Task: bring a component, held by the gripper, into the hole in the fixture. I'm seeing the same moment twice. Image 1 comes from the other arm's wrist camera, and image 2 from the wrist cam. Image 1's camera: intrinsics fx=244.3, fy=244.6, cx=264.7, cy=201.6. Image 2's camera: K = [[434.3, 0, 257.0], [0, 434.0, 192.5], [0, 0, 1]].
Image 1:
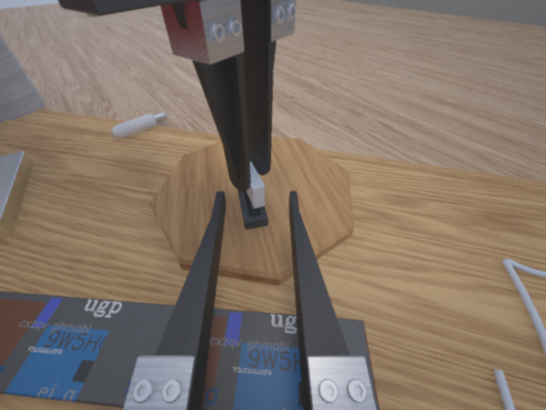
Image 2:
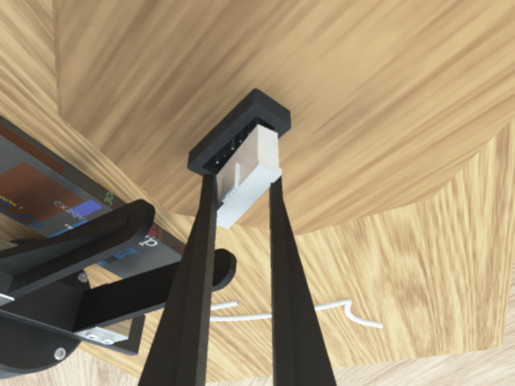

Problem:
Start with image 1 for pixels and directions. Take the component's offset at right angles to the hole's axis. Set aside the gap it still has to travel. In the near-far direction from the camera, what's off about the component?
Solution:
It's too far from the camera.
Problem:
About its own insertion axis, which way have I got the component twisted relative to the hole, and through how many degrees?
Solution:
Counterclockwise, through 8.6 degrees.
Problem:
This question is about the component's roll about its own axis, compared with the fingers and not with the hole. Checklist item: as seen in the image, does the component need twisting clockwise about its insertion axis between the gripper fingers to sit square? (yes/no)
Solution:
No
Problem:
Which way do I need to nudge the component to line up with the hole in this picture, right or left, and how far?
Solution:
Left, 1.1 mm
